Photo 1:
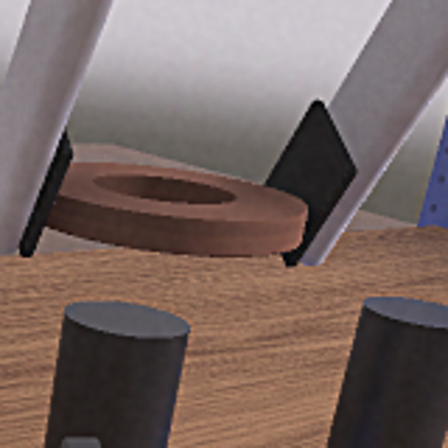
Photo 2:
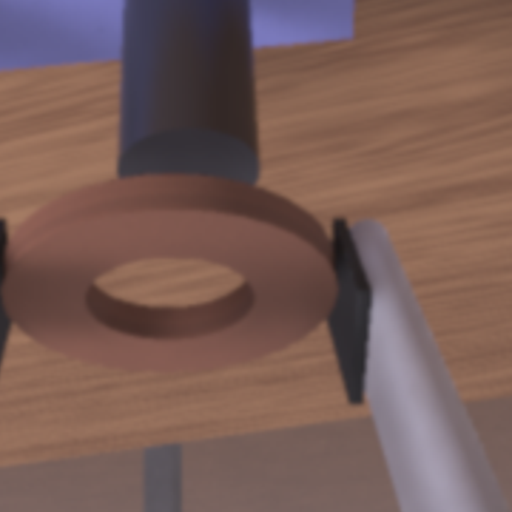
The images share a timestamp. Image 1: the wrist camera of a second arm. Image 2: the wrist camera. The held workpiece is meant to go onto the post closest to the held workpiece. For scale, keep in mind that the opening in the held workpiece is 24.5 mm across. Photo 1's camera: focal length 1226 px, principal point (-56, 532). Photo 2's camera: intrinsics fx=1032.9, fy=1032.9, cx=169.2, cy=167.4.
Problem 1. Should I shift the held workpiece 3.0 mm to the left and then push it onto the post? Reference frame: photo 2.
No. That move goes the wrong way. Shift the held workpiece 3.0 mm to the right. Then push it straight on.
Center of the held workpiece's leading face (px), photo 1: (158, 222)
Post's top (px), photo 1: (127, 318)
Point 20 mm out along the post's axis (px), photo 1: (146, 204)
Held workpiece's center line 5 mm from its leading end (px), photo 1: (163, 193)
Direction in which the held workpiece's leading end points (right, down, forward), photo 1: [-0.09, 0.90, 0.44]
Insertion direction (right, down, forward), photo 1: [-0.10, 0.90, 0.43]
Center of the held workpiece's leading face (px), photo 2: (169, 267)
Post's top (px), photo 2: (188, 172)
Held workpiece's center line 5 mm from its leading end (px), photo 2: (169, 296)
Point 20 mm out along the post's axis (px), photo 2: (190, 284)
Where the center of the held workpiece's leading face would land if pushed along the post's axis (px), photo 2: (169, 173)
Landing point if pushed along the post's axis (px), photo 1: (141, 318)

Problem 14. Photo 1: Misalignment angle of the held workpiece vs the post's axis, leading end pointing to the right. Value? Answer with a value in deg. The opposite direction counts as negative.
1
